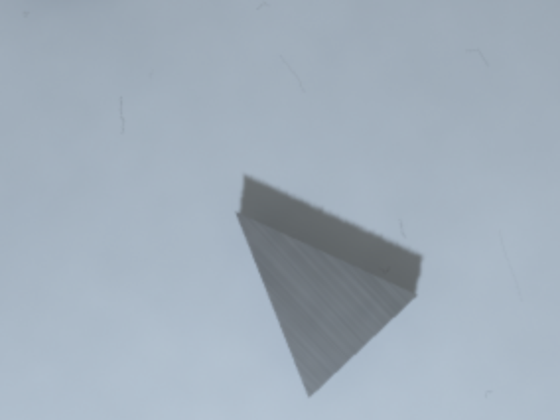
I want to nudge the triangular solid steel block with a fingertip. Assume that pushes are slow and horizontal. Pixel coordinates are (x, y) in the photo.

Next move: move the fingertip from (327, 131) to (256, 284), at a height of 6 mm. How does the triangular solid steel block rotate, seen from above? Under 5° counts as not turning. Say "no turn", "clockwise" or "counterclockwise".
counterclockwise
